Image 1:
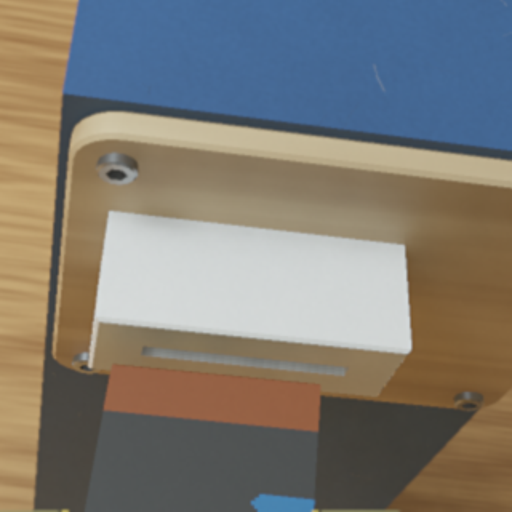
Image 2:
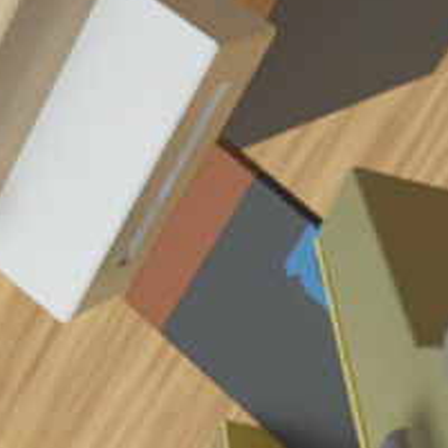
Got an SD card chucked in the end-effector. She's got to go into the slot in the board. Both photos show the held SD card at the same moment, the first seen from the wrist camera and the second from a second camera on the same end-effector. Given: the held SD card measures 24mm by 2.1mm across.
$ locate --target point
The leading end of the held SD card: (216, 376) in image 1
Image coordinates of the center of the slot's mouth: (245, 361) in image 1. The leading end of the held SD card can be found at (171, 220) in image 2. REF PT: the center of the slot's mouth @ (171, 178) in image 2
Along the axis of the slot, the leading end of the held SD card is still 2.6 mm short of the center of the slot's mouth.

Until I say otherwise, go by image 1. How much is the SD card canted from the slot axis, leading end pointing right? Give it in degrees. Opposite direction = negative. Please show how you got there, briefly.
Leading end at (216, 376)
10 mm back along its center line: (205, 464)
If it were straight, that would be at (211, 465)
The difference has a component of 6.2 px left
At about 9.16 px/mm, that's 6.2 / 9.16 = 0.7 mm
Its tail end leans asin(0.7 / 10) = 4° that way, so its leading end points right
=> 4
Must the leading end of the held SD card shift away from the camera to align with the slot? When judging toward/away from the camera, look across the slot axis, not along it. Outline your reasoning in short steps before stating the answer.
Image 1: leading end at (216, 376), slot at (245, 361)
Image 2: leading end at (171, 220), slot at (171, 178)
Let g be the gap along the axis, d the offset away from image 1's camera, and s the offset to the right in image 1
s ≈ -3.3 mm
In image 1 it looks 1.8 mm out along the axis: 0.92 g + 0.39 d + 0.01 s = 1.8
In image 2 it looks 3.6 mm across the axis (down is positive): -0.56 d - 0.83 s = 3.6
Solving: g = 2.6 mm, d = -1.5 mm
=> Yes
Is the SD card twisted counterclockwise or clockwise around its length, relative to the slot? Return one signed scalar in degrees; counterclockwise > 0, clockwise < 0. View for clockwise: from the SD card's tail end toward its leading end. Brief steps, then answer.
Across its leading end, its midline runs from (113, 366) to (320, 387)
Matched to the slot, that would run from (112, 359) to (317, 393)
So it's rolled about 10° counterclockwise
=> 10
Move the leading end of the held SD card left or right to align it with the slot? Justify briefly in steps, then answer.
Leading end at (216, 376), slot at (245, 361)
Gap along the axis ≈ 2.6 mm
Pushed straight in, it lands at (217, 355)
Its miss has a component of 28.4 px left
Scale that way ≈ 8.54 px/mm
Offset = 28.4 / 8.54 = 3.3 mm
=> Right
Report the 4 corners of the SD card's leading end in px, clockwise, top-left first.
(112, 363), (320, 383), (319, 390), (113, 370)
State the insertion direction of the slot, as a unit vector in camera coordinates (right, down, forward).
[0.03, -0.78, 0.63]
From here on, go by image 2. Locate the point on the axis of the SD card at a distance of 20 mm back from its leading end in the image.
(315, 347)
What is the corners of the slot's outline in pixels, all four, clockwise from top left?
(218, 85), (229, 82), (128, 264), (116, 269)
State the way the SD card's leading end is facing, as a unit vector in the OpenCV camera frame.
[-0.71, -0.62, 0.34]
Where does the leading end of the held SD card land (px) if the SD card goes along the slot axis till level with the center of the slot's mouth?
(152, 206)
